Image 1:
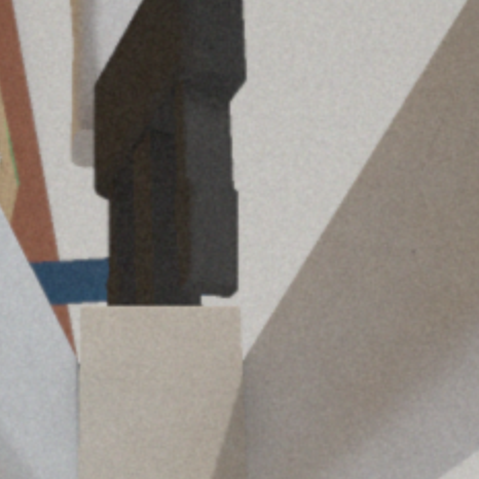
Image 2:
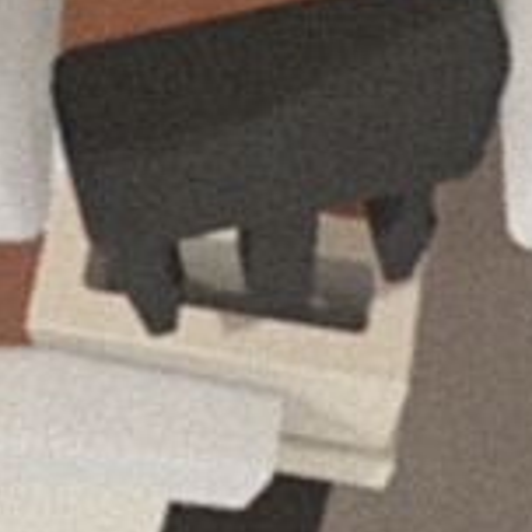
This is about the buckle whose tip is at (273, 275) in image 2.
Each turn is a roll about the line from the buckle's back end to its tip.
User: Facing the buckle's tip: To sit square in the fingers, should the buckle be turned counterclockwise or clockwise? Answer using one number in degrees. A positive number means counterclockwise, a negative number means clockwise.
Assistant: 14
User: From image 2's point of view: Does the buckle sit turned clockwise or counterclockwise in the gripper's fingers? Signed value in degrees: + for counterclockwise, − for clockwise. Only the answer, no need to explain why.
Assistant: 14
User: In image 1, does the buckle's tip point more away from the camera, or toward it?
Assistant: toward
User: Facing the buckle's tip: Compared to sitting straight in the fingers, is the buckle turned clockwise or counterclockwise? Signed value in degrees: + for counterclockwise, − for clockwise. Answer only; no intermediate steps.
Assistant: -14
